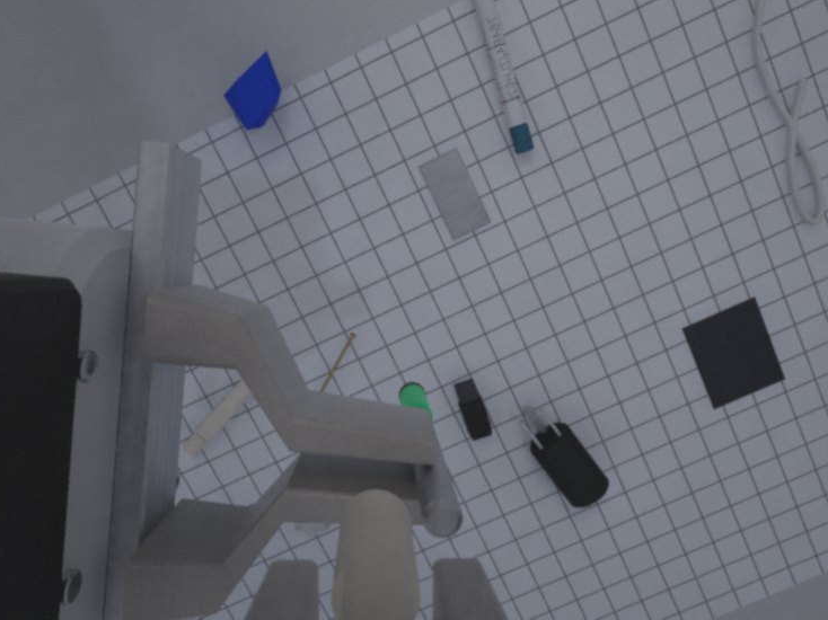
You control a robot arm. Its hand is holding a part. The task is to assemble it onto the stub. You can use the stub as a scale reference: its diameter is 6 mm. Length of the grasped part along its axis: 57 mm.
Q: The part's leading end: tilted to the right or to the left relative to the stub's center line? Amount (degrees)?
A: 0°
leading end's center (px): (375, 523)
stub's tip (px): (443, 520)
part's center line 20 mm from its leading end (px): (375, 602)
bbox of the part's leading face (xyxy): [340, 488, 410, 557]
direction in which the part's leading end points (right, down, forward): [-0.02, -0.04, 1.00]
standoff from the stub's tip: 0.2 mm
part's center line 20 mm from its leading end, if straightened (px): (374, 601)
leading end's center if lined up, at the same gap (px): (443, 521)
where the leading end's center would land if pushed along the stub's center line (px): (375, 522)
